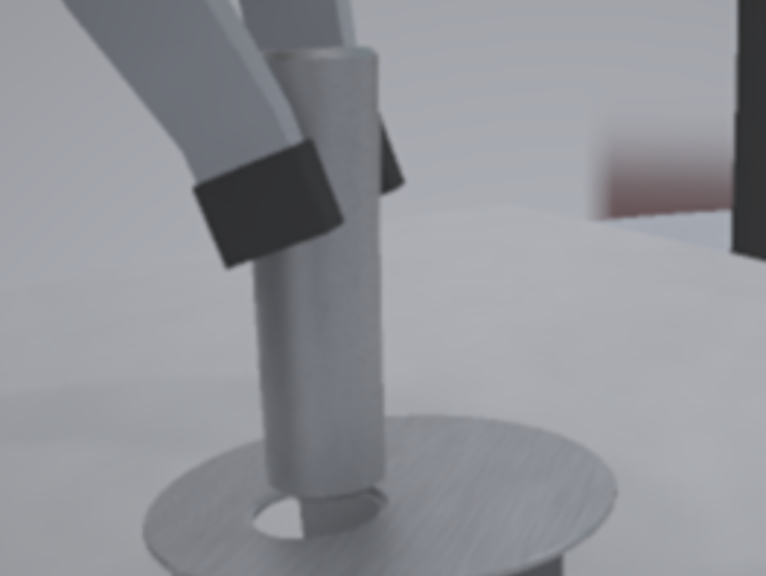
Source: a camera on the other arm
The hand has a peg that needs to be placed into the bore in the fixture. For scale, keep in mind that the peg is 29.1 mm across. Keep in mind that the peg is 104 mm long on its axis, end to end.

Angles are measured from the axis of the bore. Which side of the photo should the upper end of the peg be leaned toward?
The left.
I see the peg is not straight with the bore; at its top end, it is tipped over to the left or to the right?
It is tipped to the right.
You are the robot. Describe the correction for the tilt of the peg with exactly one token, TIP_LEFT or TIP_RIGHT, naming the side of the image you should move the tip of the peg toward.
TIP_RIGHT
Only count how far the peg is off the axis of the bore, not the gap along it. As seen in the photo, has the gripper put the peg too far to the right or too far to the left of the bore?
It has put it too far to the right.
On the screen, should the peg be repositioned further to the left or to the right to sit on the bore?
It should be repositioned further to the left.
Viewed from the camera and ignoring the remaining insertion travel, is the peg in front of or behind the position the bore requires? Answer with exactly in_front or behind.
behind
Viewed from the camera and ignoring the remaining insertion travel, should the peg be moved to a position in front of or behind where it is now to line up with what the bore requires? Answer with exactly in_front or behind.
in_front
